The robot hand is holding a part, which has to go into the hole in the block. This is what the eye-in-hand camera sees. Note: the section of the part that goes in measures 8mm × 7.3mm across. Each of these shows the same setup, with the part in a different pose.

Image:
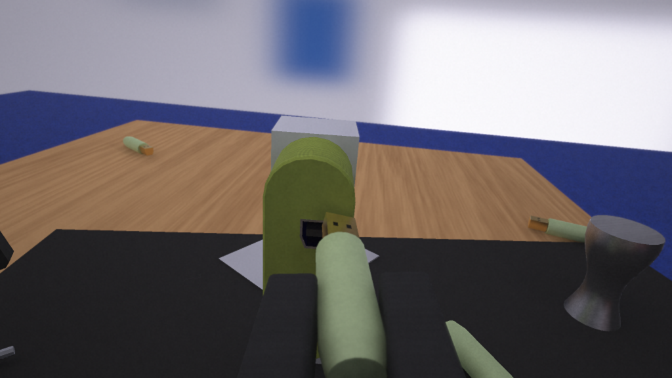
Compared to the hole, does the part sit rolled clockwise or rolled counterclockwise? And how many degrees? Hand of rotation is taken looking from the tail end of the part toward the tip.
clockwise, 11°
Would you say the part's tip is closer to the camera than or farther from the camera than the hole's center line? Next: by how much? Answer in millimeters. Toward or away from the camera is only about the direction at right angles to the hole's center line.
closer, 4.1 mm
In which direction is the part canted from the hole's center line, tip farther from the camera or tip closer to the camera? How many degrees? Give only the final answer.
closer, 2°
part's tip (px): [336, 226]
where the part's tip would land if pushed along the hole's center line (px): [336, 222]
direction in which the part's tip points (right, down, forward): [-0.06, -0.42, 0.91]

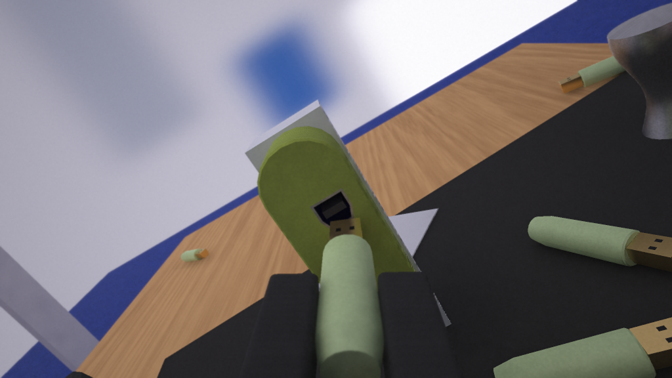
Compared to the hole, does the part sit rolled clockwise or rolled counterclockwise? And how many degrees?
clockwise, 22°
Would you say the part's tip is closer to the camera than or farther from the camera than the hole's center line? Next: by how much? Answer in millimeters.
farther, 6.3 mm
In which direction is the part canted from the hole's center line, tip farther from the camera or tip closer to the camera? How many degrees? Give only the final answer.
closer, 2°
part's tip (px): [347, 231]
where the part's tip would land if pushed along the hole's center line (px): [346, 230]
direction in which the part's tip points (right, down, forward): [0.02, -0.36, 0.93]

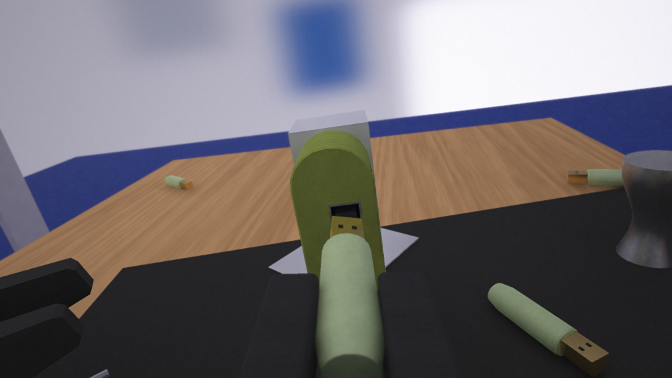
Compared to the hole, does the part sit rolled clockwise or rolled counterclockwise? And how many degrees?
clockwise, 14°
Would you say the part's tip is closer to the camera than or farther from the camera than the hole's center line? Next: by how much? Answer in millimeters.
closer, 2.1 mm
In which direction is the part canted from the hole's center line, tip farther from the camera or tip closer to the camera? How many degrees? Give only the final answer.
closer, 2°
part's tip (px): [345, 228]
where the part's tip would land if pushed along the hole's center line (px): [345, 210]
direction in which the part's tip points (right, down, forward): [0.00, -0.39, 0.92]

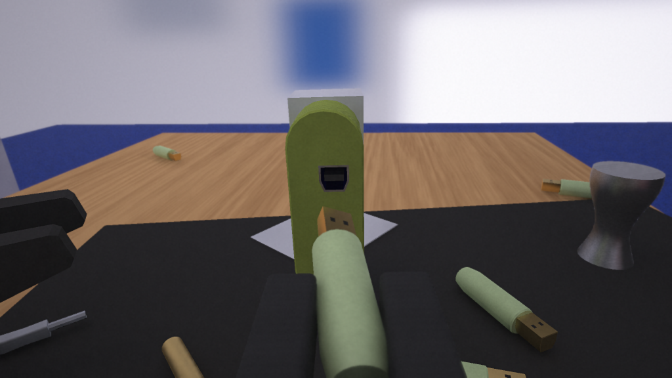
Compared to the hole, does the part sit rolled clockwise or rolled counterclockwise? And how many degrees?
clockwise, 23°
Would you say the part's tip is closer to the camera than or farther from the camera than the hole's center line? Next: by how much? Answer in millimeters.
farther, 3.0 mm
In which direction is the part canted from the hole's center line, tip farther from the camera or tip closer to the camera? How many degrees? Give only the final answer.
closer, 7°
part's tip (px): [332, 220]
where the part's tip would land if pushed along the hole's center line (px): [334, 187]
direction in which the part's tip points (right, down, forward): [-0.10, -0.48, 0.87]

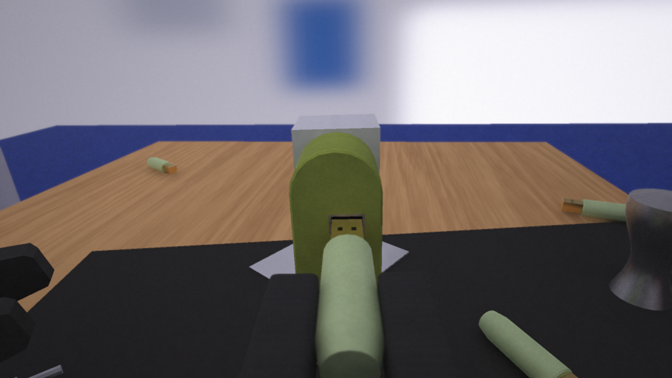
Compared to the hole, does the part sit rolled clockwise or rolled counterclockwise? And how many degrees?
0°
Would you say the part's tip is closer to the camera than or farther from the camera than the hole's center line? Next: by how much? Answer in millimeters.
0.0 mm
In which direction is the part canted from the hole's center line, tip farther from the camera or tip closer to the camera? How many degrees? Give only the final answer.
0°
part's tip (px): [347, 231]
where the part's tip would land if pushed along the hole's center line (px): [346, 229]
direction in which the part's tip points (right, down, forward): [0.02, -0.36, 0.93]
